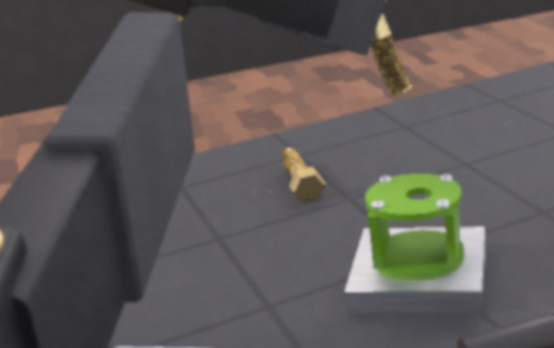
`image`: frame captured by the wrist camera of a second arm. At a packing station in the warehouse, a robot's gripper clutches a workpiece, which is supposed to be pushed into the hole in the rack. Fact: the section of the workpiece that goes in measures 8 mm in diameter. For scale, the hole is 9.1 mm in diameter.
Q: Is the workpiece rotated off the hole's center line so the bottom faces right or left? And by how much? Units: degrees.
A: 17 degrees right
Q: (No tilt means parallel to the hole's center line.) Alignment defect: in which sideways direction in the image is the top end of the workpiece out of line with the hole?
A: Left
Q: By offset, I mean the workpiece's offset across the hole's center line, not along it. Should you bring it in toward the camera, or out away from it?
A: Out away from it
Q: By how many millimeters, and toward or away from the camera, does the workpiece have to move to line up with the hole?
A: 3 mm away from the camera.
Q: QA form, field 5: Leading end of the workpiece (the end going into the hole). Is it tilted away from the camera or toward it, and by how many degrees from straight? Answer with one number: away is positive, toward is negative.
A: -9°
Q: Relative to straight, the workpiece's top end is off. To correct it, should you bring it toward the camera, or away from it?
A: toward
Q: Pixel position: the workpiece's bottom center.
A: (400, 91)
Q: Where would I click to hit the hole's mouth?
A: (419, 193)
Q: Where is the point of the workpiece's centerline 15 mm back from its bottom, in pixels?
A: (382, 47)
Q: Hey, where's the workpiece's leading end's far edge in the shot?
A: (401, 89)
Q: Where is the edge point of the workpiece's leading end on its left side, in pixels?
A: (389, 96)
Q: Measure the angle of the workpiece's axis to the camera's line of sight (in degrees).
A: 80
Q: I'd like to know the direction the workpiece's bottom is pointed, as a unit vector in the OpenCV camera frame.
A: [0.37, 0.91, 0.16]
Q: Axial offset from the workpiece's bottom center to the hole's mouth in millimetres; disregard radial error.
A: 37 mm
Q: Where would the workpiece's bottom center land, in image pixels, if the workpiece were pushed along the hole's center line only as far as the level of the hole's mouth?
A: (409, 197)
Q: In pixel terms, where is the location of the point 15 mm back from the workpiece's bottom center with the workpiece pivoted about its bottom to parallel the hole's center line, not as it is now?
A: (396, 46)
